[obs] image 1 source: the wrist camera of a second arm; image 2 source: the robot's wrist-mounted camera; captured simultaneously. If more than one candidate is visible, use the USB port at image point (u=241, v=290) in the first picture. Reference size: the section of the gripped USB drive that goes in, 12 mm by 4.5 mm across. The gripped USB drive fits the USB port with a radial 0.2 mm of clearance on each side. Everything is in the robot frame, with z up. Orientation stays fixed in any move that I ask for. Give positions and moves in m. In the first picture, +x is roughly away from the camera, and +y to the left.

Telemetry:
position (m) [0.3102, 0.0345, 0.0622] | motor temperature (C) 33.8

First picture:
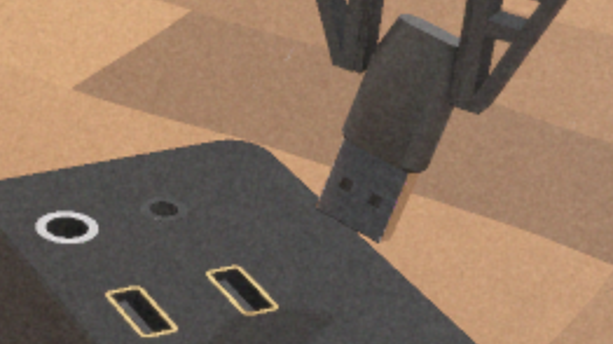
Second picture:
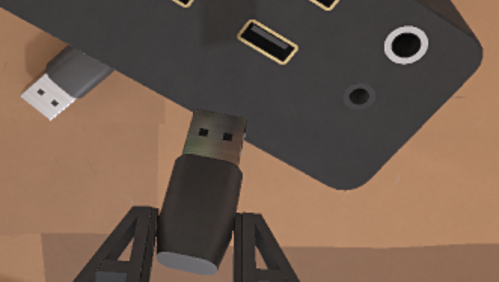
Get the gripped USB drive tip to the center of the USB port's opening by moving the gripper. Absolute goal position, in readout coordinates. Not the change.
[0.3033, 0.0514, 0.0541]
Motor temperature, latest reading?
33.8 C
